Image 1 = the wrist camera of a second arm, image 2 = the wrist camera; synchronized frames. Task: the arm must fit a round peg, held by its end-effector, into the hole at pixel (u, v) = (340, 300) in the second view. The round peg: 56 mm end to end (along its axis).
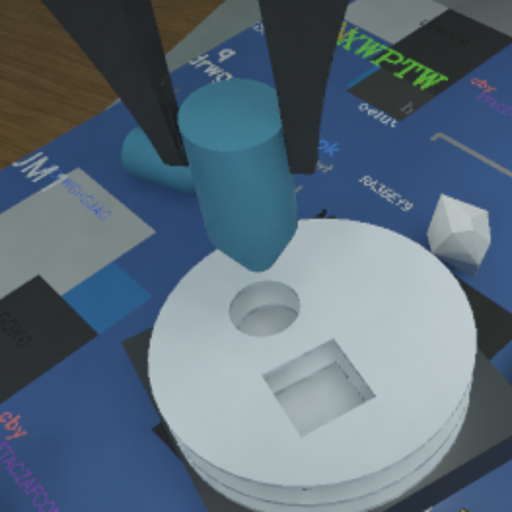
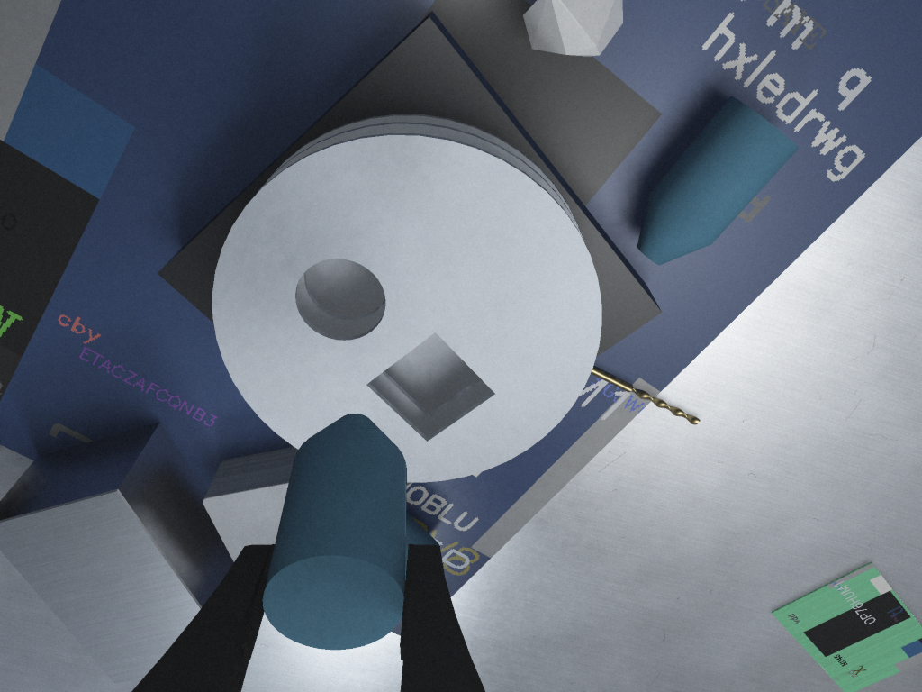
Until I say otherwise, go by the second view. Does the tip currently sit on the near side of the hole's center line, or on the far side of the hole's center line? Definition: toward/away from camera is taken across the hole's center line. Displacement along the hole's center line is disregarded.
Far side
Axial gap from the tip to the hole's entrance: 45.4 mm
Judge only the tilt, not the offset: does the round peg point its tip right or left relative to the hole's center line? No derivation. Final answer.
Left
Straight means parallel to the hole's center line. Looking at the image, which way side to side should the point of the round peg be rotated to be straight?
Right
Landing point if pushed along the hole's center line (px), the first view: [278, 343]
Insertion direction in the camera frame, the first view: [0.06, 0.56, 0.83]
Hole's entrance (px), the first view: [264, 308]
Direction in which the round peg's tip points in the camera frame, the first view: [0.02, 0.52, 0.85]
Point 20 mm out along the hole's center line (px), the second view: [330, 331]
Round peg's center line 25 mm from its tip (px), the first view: [248, 202]
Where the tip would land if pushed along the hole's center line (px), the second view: [373, 346]
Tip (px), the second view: [355, 429]
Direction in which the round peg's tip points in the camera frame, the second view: [-0.05, -0.51, 0.86]
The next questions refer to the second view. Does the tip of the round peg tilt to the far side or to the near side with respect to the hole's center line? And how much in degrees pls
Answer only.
0.9° to the near side
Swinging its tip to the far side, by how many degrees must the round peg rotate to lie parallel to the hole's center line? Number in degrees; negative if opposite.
0.9
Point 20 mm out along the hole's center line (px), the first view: [256, 273]
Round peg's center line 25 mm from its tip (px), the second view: [347, 495]
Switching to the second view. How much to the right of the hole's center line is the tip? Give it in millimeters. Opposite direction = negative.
13.6
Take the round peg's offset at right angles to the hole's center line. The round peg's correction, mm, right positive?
-13.6 mm
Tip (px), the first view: [258, 259]
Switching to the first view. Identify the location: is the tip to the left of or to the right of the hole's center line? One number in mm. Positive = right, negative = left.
2.0
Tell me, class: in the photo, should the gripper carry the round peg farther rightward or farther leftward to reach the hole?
It should carry it farther leftward.
